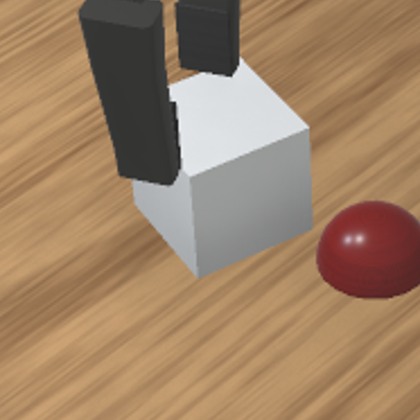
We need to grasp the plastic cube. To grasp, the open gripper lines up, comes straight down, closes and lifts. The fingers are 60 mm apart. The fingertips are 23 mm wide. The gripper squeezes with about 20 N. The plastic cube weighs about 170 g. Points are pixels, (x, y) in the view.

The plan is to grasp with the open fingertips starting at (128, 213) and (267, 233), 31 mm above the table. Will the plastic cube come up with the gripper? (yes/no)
no
